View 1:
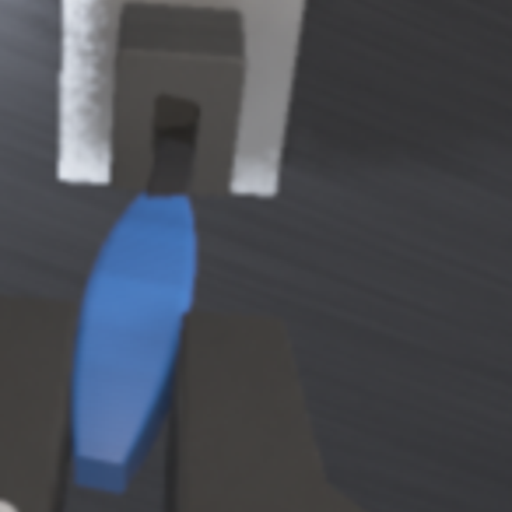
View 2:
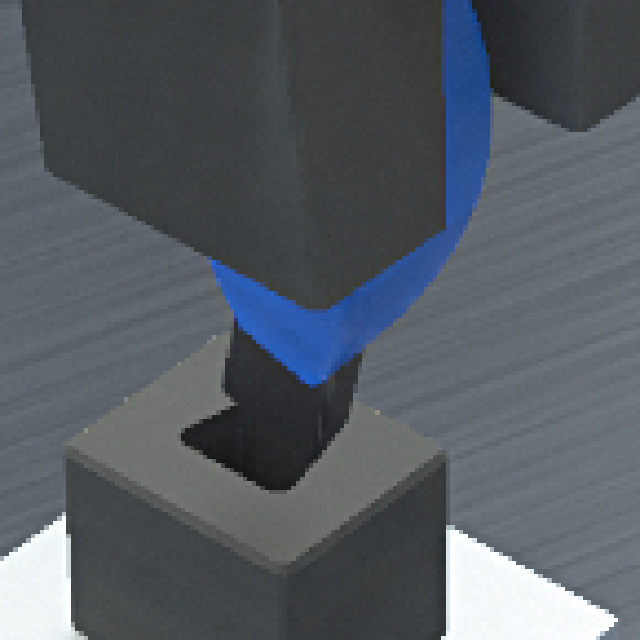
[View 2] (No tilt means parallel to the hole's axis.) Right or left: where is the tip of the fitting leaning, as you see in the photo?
left
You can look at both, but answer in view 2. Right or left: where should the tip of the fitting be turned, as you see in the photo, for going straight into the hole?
right
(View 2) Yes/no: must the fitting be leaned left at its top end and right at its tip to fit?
yes
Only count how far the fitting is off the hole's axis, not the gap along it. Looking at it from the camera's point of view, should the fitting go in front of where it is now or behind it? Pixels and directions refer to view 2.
behind
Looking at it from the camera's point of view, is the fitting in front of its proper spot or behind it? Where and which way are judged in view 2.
front
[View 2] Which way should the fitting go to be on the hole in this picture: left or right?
left
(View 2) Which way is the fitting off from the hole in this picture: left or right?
right
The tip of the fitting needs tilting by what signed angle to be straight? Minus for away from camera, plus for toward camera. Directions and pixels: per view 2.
+18.1°
